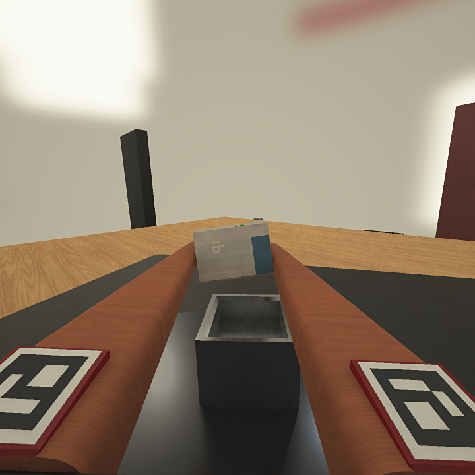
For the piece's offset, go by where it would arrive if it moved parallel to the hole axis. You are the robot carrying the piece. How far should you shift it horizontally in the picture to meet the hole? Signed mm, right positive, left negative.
+5 mm
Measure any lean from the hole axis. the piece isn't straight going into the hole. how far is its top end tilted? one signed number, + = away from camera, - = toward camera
+10°
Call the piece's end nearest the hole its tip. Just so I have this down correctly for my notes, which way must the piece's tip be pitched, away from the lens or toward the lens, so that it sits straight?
Away
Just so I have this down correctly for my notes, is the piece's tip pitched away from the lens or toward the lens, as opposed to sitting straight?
Toward
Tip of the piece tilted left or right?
Right
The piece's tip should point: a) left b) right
a
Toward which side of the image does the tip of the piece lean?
Right
